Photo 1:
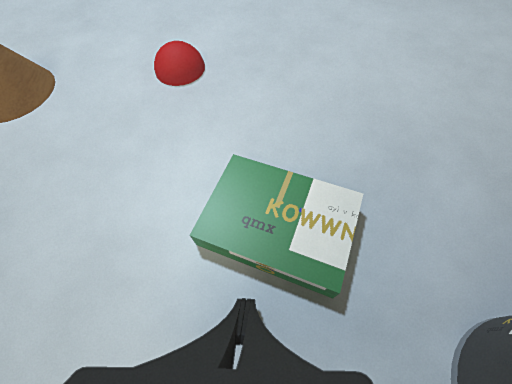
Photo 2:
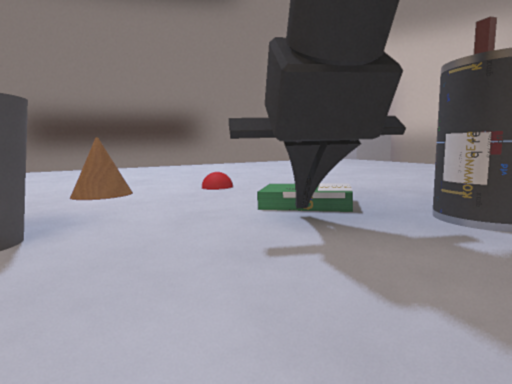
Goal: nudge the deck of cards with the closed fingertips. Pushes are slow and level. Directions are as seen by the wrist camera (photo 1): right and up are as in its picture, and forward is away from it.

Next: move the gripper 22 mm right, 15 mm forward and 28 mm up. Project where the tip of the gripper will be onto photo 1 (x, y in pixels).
(286, 241)

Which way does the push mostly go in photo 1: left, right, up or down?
up

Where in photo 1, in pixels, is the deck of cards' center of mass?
(278, 219)

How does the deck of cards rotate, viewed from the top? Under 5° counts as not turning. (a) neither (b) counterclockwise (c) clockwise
b
